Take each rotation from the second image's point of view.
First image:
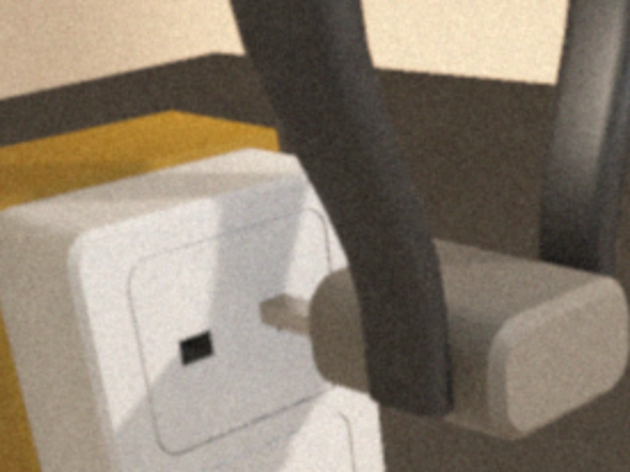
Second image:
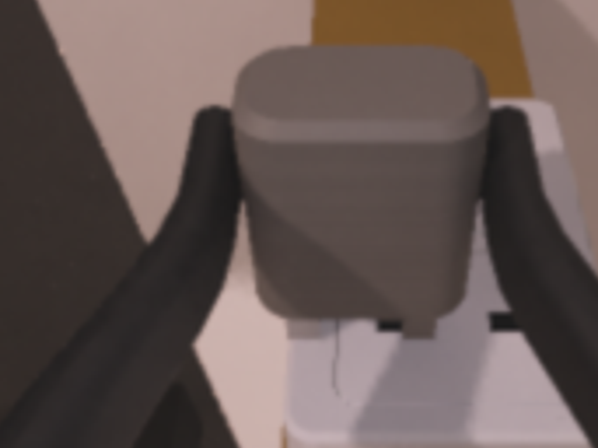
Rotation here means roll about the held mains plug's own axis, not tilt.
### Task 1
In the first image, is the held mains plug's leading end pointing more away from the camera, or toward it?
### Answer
Away
